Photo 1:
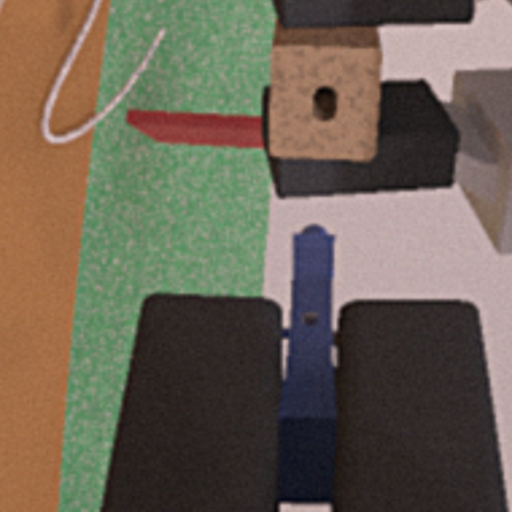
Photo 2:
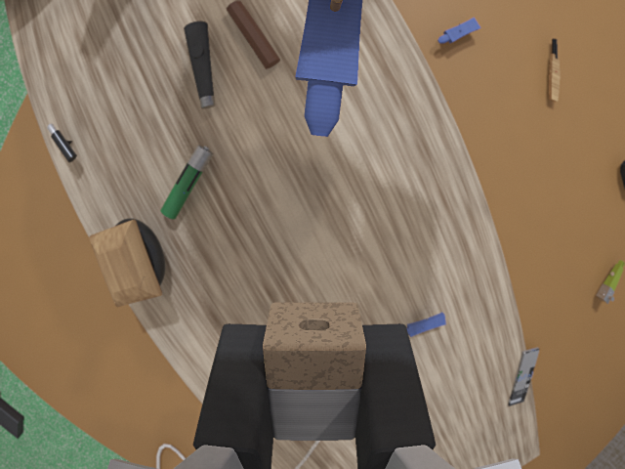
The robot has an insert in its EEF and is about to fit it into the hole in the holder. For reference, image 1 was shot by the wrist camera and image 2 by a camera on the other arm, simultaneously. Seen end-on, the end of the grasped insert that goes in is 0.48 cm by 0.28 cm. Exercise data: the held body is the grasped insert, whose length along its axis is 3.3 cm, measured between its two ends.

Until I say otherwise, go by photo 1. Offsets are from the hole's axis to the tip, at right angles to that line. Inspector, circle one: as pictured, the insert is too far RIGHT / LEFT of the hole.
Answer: Left
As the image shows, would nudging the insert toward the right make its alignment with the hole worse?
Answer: No
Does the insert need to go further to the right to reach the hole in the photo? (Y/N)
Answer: Y
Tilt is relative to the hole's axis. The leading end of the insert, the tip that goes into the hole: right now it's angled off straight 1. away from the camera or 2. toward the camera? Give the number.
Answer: 1
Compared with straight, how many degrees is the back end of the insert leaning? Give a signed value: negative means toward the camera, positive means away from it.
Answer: -6.3°
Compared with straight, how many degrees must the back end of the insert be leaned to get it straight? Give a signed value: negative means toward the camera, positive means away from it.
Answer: +6.3°
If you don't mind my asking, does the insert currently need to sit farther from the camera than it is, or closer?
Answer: farther
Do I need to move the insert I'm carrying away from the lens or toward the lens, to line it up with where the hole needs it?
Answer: I need to move it away from the lens.
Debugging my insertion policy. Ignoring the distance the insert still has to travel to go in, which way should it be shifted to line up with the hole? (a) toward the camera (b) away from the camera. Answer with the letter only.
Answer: b
